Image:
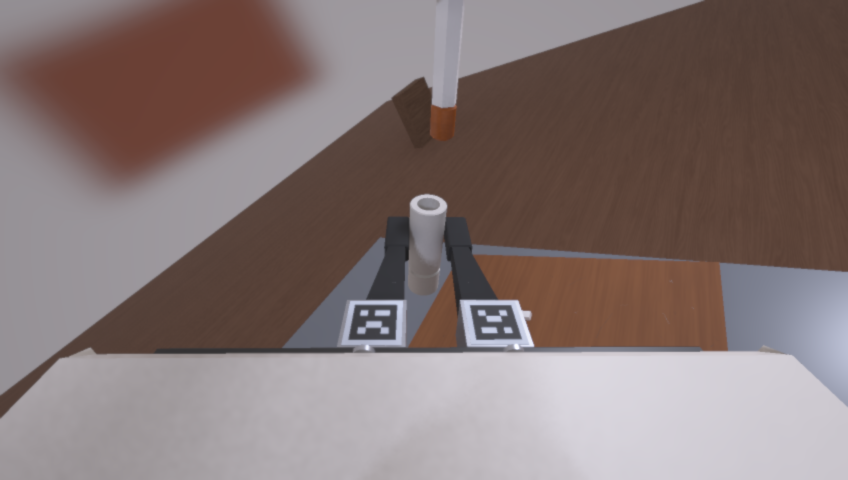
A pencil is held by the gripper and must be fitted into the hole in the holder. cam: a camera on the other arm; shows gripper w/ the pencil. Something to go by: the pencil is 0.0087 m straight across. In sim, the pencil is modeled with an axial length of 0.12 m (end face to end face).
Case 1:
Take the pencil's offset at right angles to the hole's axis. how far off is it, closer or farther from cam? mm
farther, 6.2 mm

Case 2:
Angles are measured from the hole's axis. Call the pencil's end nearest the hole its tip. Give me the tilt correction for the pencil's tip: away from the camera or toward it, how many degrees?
Toward the camera, 2.0°

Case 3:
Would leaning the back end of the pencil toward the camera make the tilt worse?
Yes

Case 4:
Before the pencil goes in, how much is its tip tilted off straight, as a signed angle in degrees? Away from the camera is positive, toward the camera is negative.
+2.0°

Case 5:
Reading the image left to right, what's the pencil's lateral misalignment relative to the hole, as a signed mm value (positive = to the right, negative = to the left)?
+3.1 mm
